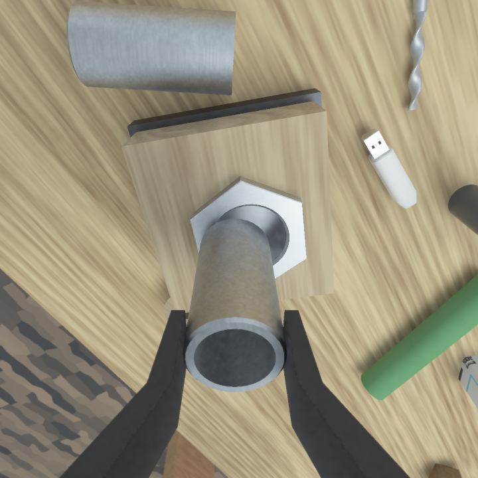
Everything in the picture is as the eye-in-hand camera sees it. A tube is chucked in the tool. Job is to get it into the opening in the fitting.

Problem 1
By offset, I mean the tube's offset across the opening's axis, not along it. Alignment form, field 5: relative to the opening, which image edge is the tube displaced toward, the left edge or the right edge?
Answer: Left edge
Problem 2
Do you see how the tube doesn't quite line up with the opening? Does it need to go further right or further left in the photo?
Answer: It needs to go further right.
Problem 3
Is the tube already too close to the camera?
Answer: No
